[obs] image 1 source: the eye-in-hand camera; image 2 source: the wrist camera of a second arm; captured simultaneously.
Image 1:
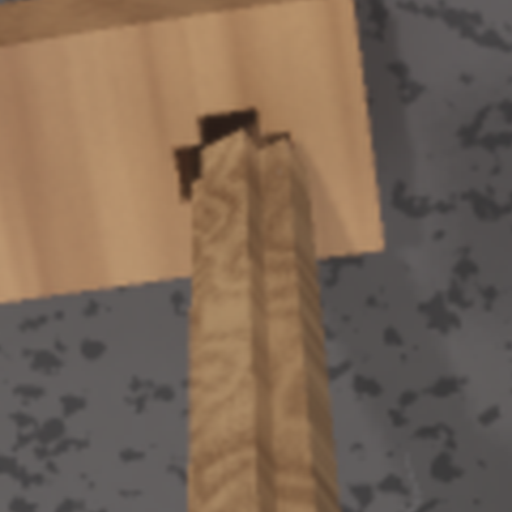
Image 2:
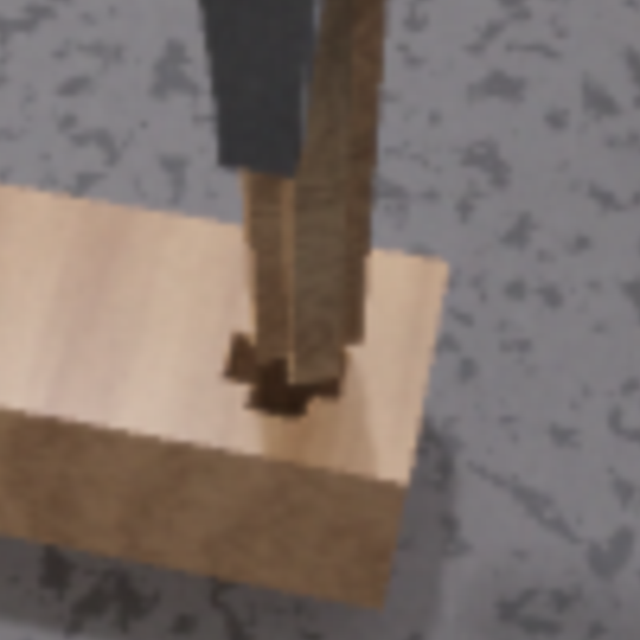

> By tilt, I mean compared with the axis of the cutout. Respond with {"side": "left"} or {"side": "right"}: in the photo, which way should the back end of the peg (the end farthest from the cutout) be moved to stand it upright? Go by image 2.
{"side": "right"}
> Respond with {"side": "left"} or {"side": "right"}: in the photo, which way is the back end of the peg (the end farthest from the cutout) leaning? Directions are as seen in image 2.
{"side": "left"}
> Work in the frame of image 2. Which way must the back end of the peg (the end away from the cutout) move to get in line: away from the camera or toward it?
Away from the camera
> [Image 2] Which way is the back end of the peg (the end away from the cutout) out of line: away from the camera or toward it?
Toward it
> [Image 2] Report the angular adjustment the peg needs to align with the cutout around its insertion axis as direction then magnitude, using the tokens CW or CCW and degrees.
CW 21.2
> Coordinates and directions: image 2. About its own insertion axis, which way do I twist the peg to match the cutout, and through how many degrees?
Clockwise, through 21.2 degrees.
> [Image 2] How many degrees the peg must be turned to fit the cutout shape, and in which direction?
21.2° clockwise
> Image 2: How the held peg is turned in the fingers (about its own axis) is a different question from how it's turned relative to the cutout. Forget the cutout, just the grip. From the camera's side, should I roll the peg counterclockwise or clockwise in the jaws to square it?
clockwise
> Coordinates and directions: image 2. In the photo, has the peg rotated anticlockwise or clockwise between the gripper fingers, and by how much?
It has rotated 21.2° anticlockwise between the fingers.
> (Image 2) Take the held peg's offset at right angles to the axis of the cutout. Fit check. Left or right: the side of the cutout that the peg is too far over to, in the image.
Right
